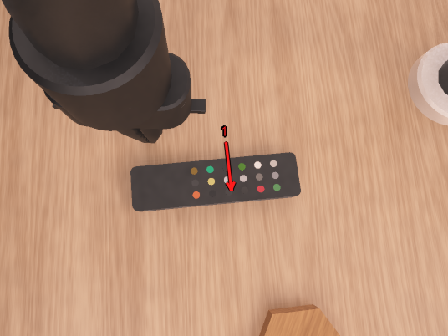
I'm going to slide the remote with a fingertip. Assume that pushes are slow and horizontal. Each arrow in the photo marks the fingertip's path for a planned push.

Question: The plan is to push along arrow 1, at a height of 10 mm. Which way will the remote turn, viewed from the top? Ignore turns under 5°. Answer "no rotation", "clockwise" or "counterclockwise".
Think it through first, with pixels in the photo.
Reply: The push goes from [226, 142] to [231, 189].
In the photo, it goes mostly down.
The center of mass is at [214, 182].
The push's line passes right of the center of mass.
Pushing down, right of the center of mass, turns it clockwise.
Answer: clockwise
